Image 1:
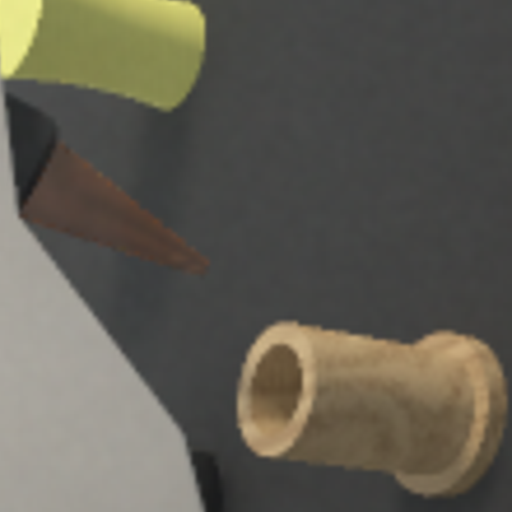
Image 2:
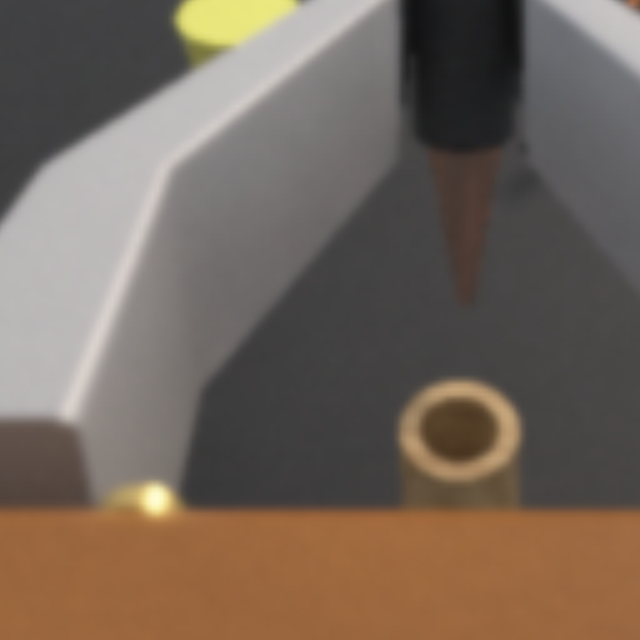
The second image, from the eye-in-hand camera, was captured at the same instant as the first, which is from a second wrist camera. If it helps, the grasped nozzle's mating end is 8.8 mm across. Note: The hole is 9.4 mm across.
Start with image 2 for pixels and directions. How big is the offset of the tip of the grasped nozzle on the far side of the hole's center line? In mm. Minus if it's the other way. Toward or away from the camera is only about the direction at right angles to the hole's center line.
12.5
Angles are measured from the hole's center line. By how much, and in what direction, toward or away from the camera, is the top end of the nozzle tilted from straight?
21° away from the camera
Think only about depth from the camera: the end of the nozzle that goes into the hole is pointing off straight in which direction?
Toward the camera
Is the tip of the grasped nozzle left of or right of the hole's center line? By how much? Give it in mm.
right, 0.8 mm
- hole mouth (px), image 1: x=275, y=389
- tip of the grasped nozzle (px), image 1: x=204, y=269
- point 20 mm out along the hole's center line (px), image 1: x=99, y=360
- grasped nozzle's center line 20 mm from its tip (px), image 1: x=34, y=176
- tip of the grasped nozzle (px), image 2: x=466, y=303
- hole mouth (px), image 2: x=459, y=428
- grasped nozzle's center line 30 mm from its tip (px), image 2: x=463, y=58
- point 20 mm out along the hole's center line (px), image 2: x=459, y=296
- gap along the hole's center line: 6.9 mm
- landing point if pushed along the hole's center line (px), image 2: x=466, y=345
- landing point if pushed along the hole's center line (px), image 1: x=260, y=280
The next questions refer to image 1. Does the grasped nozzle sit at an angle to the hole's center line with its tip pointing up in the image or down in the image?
down
